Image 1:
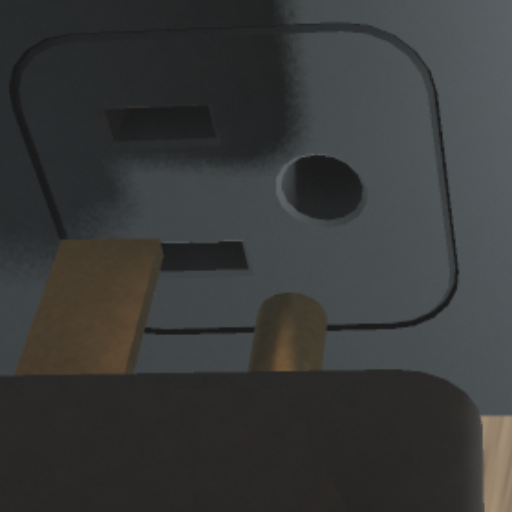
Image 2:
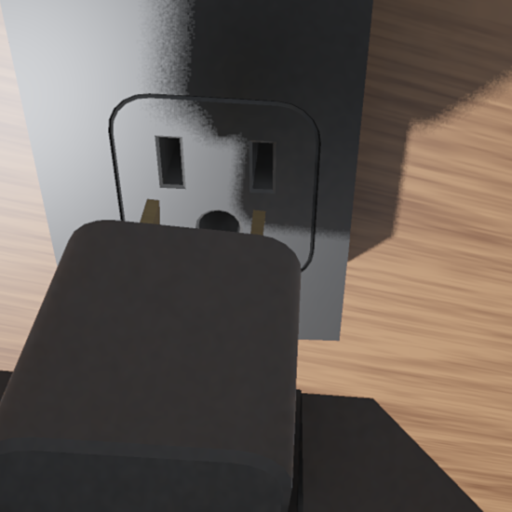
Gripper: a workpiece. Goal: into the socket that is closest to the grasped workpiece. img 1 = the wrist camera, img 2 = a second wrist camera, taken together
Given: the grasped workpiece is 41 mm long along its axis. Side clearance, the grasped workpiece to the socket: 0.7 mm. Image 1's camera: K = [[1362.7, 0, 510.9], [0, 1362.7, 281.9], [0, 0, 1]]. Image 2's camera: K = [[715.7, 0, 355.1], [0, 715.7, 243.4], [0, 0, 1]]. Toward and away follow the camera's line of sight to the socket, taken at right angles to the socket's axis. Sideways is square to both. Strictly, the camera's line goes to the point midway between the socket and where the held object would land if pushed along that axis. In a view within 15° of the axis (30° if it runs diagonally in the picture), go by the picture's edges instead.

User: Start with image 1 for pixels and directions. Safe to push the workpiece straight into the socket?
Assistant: No. Tilt the workpiece's tail end 3° left, pivoting on its tip. Twist it 4° counterclockwise, as seen from its tail end. Then guide it straight in.
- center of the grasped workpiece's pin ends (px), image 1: (206, 315)
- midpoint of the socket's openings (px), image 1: (245, 193)
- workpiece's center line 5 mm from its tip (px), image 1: (196, 366)
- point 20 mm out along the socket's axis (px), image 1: (189, 380)
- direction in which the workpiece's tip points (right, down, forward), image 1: [-0.03, -0.65, 0.76]
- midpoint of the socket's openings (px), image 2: (218, 195)
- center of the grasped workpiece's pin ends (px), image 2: (205, 253)
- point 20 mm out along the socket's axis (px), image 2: (199, 286)
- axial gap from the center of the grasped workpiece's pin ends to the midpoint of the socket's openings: 14 mm
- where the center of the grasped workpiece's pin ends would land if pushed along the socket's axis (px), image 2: (217, 195)
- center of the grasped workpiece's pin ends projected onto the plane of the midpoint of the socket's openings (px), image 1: (243, 194)
